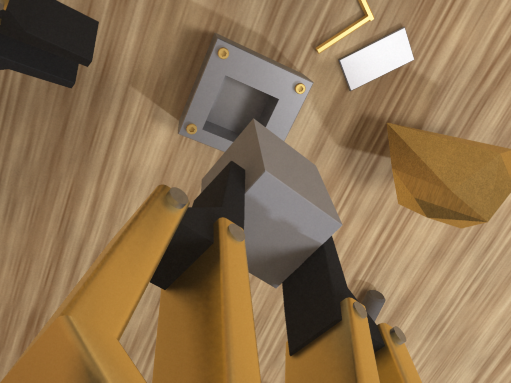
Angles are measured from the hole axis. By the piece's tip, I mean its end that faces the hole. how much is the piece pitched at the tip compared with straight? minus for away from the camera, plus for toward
+4°

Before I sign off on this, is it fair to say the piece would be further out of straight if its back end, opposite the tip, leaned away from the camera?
Yes

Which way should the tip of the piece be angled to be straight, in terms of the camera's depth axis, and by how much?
Away from the camera, 4°

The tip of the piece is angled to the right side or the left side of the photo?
It is angled to the right side.

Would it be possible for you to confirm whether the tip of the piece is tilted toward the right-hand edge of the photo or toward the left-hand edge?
It is tilted toward the right-hand edge.

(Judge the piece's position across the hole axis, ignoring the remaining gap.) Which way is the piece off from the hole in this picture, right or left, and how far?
Left, 1.3 mm

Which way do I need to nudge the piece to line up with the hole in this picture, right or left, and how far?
Right, 1.3 mm

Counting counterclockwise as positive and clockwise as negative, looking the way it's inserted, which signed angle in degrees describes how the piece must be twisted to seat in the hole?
14°

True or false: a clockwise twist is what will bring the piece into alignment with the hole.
False

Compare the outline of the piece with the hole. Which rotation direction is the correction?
Counterclockwise
